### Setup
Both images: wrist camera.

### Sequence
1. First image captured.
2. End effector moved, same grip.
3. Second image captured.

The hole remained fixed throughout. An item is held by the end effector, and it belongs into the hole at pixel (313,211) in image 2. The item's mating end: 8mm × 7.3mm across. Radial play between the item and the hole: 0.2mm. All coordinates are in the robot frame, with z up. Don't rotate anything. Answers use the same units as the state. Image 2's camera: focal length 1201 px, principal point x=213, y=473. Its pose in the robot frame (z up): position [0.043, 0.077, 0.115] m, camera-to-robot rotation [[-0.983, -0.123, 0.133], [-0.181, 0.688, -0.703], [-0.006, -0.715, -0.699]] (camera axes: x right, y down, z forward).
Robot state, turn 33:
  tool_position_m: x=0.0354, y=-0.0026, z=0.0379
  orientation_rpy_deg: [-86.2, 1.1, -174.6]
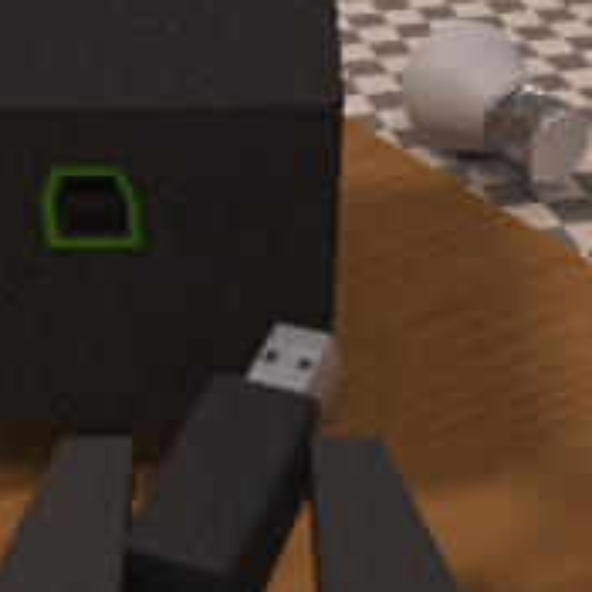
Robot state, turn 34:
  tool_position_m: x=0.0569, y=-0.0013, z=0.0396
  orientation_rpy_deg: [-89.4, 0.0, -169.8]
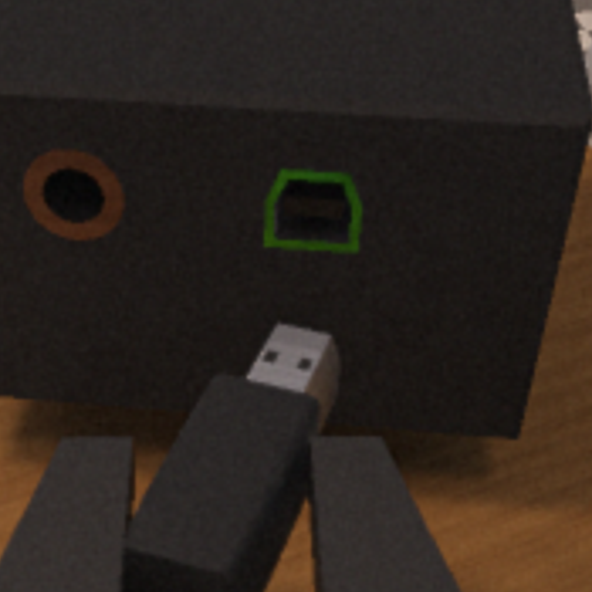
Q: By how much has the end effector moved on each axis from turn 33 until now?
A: x=0.0215, y=0.0013, z=0.0017

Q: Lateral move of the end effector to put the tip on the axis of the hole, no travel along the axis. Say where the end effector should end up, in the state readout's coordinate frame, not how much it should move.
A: x=0.0574, y=-0.0013, z=0.0458

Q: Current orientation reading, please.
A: [-89.4, 0.0, -169.8]
